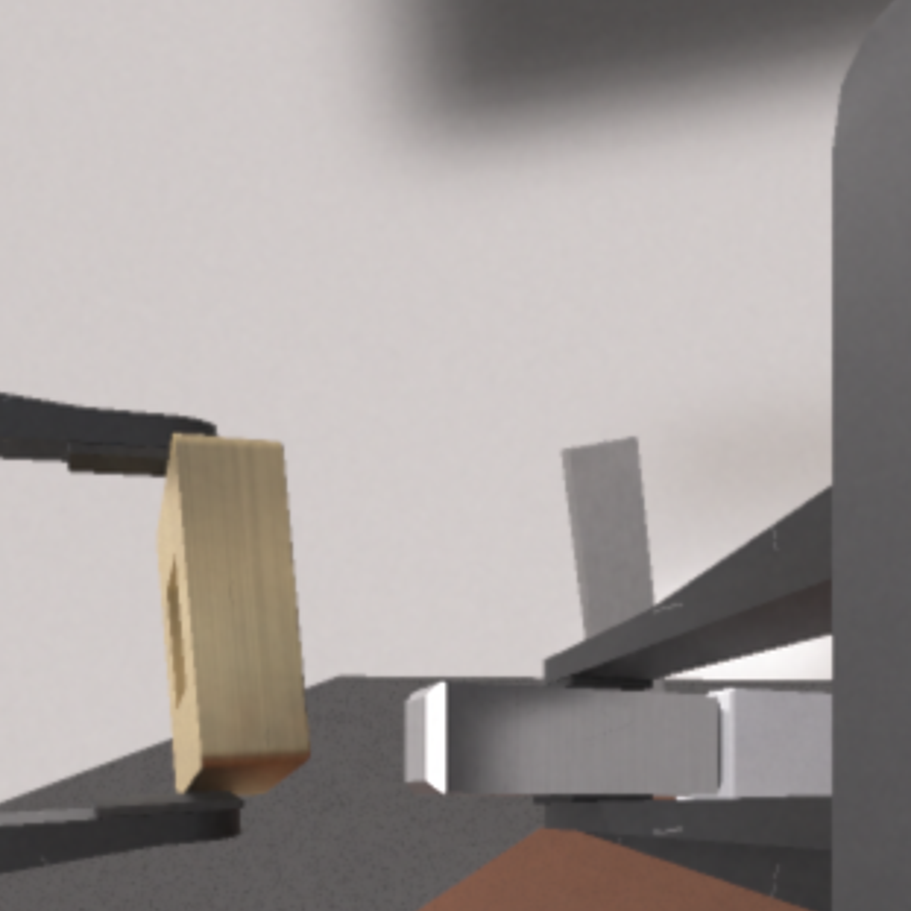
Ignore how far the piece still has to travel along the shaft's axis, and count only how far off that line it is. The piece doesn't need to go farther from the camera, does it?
Yes, it does.
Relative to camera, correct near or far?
Far
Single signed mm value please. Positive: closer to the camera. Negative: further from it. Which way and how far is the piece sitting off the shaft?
5.1
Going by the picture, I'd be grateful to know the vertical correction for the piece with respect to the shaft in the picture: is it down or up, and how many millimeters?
Down, 14.4 mm
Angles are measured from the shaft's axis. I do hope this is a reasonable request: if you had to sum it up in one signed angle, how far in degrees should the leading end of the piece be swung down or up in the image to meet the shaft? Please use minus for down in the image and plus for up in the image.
-4°
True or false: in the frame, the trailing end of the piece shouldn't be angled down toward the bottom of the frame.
True
